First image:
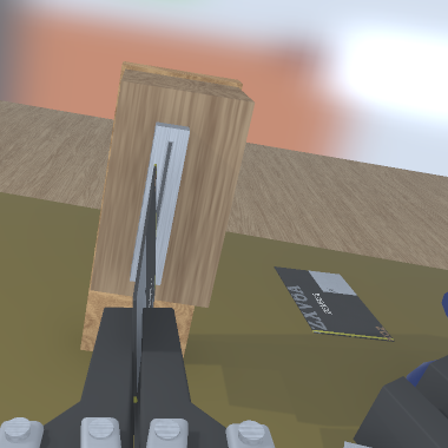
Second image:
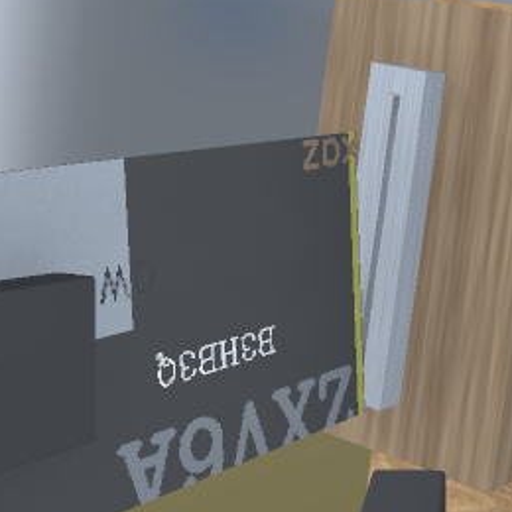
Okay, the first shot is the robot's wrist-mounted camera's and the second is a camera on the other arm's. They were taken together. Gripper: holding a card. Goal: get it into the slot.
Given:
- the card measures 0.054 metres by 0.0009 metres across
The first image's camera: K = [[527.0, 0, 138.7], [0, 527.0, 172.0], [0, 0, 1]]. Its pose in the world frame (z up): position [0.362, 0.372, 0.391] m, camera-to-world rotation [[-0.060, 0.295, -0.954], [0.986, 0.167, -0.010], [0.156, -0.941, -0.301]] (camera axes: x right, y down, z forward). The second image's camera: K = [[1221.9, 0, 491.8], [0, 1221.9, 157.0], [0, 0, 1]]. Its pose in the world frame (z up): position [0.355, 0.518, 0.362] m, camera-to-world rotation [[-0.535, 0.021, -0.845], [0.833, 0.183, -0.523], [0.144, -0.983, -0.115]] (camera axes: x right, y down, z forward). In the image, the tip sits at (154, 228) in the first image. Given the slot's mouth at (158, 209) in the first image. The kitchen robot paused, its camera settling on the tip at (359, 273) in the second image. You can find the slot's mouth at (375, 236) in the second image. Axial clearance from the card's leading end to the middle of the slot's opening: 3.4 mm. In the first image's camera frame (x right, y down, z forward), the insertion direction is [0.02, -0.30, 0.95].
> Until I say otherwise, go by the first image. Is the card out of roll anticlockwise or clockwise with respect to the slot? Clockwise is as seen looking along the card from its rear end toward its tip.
Anticlockwise
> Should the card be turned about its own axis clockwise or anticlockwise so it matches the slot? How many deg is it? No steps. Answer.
9.0° clockwise
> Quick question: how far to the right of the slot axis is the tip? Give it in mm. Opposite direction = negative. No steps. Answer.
-2
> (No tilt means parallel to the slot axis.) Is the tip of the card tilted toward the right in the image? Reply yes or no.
yes
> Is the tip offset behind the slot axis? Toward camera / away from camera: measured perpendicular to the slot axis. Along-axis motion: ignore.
Yes
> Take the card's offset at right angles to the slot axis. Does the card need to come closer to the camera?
Yes.
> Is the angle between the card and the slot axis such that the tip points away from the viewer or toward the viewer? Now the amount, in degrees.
3.5° toward
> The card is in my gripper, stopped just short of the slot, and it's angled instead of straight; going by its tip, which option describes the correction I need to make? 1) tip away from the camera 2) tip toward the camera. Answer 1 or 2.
1
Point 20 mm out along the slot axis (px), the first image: (159, 230)
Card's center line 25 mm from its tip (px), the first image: (150, 262)
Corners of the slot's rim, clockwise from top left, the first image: (168, 144), (172, 145), (149, 269), (145, 268)
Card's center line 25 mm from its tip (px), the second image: (266, 297)
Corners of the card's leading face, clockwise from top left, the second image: (352, 139), (356, 139), (365, 404), (362, 404)
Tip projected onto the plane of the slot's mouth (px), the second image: (369, 271)
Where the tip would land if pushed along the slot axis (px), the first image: (154, 225)
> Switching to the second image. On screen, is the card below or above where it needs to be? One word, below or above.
below
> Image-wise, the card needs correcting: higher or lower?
Higher
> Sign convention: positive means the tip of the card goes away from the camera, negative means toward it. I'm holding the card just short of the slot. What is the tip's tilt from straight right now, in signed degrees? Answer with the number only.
-4.4
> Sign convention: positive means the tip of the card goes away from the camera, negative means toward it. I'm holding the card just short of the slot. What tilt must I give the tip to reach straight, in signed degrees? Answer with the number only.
4.4
